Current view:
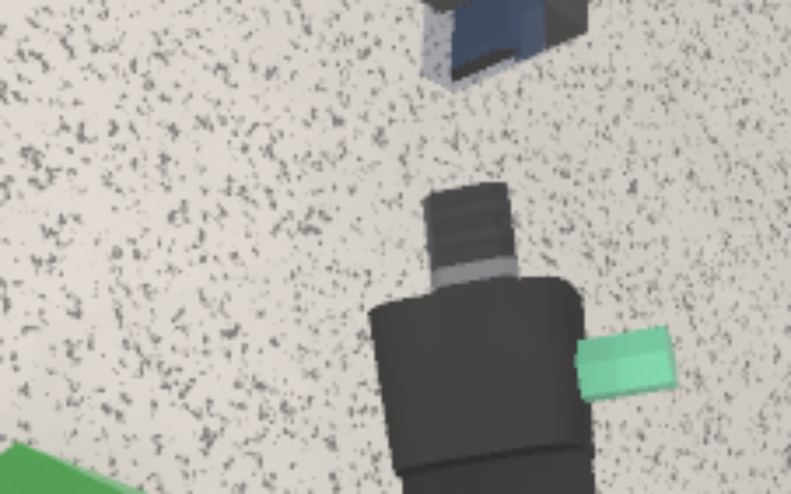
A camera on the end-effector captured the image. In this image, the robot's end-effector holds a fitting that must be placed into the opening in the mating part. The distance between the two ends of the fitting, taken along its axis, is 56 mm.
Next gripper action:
Tilt the fitting's rear end 9 deg to the left and 9 deg toward the viewer, pivoting on its leading end. Turn it 28 deg anticlockwise, as seen from its rear end. Shift the fitting 1.2 mm to the right and 5.3 mm toward the viewer. Then push it straight in.
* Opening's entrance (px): [481, 63]
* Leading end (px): [462, 188]
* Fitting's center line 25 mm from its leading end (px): [492, 443]
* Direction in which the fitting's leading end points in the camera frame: [-0.11, -0.93, 0.36]
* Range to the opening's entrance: 19.2 cm
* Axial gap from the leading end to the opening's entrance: 11.2 mm
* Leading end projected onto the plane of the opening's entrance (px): [467, 90]
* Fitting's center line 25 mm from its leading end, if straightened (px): [451, 432]
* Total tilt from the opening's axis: 13 deg
